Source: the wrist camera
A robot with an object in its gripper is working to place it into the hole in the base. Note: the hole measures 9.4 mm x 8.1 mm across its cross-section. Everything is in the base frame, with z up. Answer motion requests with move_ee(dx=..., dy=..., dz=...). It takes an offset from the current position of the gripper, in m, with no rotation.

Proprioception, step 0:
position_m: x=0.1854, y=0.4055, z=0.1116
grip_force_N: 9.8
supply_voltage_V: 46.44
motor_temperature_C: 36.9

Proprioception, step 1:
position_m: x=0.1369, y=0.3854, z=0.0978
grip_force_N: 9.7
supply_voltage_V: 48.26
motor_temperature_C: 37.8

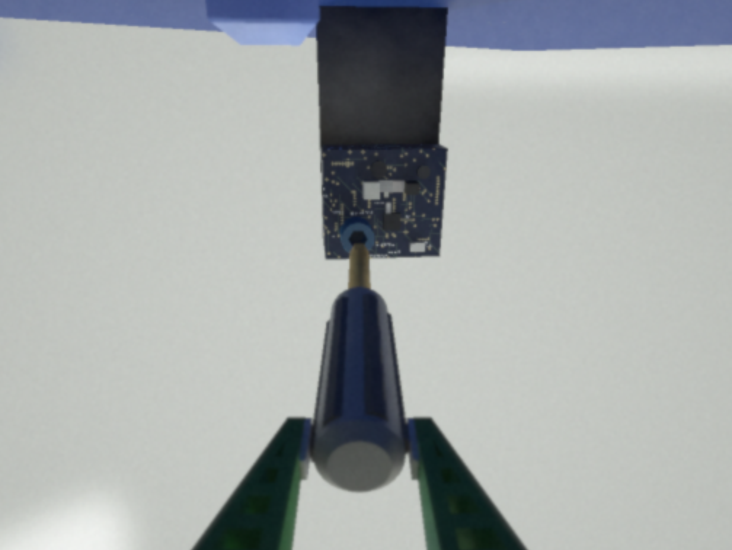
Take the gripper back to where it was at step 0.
move_ee(dx=0.0485, dy=0.0201, dz=0.0138)
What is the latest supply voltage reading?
48.26 V
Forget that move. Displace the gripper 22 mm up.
move_ee(dx=0.0000, dy=0.0000, dz=0.0220)
